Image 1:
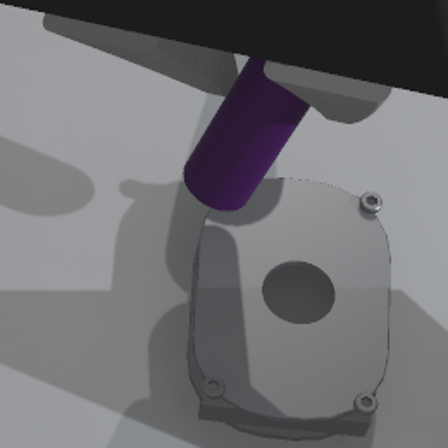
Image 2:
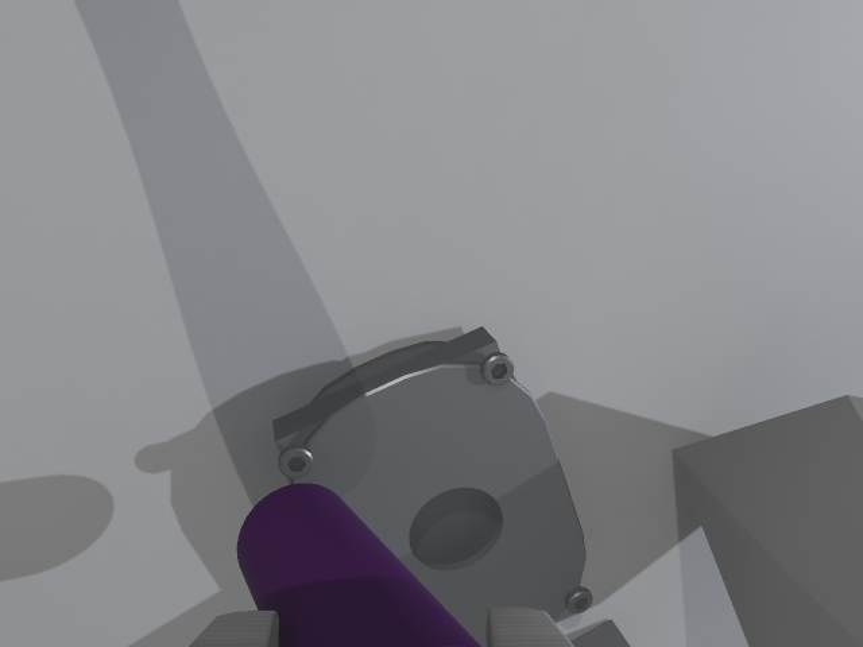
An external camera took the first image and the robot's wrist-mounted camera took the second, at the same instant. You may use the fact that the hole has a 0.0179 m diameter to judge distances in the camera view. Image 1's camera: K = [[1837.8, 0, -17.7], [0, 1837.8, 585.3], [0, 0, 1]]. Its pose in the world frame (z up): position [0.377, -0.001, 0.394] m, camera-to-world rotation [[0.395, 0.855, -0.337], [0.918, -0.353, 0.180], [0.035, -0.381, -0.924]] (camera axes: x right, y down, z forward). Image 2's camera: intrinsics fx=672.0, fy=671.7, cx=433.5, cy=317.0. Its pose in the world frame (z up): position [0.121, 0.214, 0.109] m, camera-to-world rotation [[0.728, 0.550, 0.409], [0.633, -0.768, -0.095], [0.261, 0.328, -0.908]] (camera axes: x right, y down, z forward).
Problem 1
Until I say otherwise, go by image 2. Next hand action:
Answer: Swing the held cylinder's back end 13.8° left and 10.2° away from the camera, pivoting on its tip. Move the held cylinder 25.3 mm right and 18.2 mm away from the camera. Then slide it straight in.
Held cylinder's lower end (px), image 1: (216,182)
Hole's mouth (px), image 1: (298,292)
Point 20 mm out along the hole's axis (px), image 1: (315,246)
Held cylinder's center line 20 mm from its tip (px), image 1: (251,126)
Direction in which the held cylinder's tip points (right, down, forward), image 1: [-0.30, 0.47, 0.83]
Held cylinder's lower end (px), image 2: (296,540)
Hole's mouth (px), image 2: (456,529)
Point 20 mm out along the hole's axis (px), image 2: (494,609)
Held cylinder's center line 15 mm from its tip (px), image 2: (326,584)
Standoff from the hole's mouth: 11.3 mm
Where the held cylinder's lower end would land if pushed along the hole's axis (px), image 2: (291,497)
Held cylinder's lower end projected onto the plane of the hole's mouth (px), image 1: (209,208)
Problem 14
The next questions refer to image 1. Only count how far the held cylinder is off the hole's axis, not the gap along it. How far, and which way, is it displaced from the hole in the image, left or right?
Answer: 26.8 mm left
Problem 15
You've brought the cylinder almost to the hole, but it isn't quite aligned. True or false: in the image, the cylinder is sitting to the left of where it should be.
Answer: True
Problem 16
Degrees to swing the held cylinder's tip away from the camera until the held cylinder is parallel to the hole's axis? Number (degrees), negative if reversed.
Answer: 11.4
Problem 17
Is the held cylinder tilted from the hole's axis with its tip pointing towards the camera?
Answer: Yes
